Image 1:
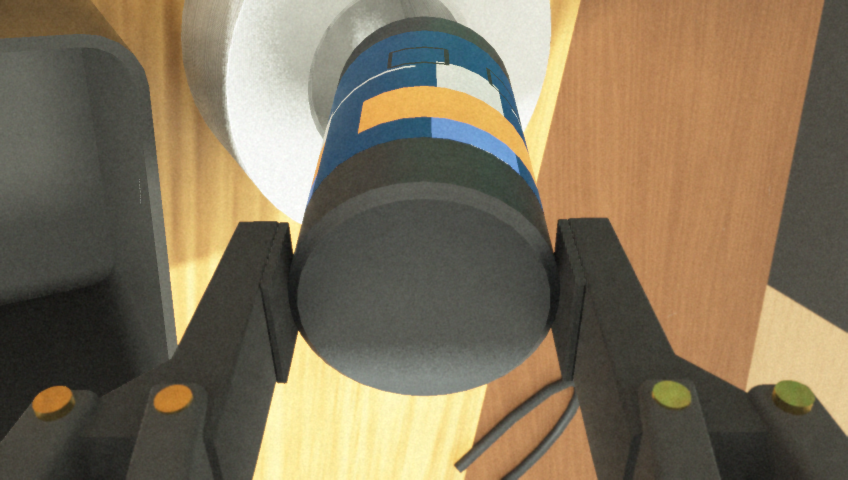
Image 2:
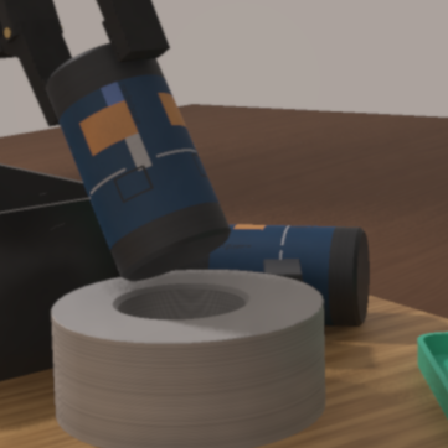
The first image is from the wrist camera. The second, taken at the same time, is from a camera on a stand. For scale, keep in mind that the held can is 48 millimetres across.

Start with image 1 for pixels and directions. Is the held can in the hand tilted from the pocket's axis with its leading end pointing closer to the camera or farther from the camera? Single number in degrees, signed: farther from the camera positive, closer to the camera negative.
25
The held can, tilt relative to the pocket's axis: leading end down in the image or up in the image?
Up
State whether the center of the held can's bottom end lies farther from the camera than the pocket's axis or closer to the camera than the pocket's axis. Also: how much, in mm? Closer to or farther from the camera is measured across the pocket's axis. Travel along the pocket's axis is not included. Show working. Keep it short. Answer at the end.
Image 1: leading end at (424, 101), pocket at (395, 80)
Image 2: leading end at (178, 258), pocket at (181, 300)
Let g be the gap along the axis, d the offset away from image 1's camera, and s the offset downward in image 1
s ≈ 0.6 mm
In image 1 it looks 9.6 mm out along the axis: 0.58 g + 0.82 d = 9.6
In image 2 it looks 16.8 mm out along the axis: 0.97 g - 0.26 d - 0.01 s = 16.8
Solving: g = 17.2 mm, d = -0.5 mm
Answer: Closer, 0.5 mm
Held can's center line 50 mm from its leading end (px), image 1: (424, 192)
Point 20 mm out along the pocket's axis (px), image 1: (431, 103)
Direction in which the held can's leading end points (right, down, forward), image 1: [0.00, -0.56, 0.83]
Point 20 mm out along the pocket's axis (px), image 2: (179, 252)
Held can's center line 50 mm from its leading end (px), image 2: (132, 148)
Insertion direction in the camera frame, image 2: [0.03, 1.00, 0.09]
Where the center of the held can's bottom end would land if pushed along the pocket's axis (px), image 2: (180, 300)
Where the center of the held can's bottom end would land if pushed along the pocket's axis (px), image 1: (393, 81)
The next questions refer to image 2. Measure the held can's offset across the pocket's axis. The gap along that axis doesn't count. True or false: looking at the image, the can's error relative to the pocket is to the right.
False
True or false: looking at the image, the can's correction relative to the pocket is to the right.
True
